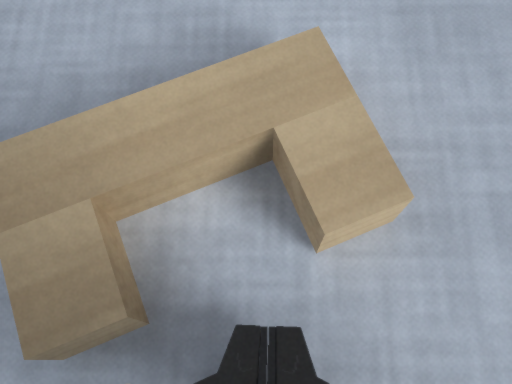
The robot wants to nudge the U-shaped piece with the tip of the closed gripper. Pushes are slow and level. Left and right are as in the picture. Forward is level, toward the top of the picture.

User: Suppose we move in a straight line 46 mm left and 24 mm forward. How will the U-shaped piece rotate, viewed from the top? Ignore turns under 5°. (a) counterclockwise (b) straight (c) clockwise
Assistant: c

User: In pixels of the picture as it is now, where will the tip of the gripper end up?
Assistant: (67, 257)

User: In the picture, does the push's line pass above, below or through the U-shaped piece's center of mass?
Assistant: Below it
